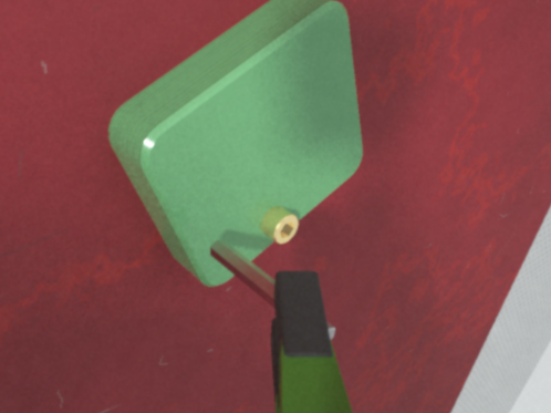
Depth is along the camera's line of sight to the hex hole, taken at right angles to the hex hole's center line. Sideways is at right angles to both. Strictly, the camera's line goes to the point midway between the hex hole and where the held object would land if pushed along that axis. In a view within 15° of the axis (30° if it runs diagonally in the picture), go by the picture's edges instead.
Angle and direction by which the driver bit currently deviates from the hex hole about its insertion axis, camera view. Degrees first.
20° clockwise
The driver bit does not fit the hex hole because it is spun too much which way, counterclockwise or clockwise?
clockwise
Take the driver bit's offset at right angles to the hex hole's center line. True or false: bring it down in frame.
False
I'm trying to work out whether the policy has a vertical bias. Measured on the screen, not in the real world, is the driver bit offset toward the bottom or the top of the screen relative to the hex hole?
Bottom
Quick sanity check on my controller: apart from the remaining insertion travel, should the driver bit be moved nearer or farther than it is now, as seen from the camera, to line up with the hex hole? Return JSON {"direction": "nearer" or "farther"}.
{"direction": "farther"}
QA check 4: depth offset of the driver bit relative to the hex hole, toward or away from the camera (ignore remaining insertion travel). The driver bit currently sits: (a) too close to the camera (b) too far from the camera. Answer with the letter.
a
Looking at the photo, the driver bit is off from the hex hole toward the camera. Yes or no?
Yes
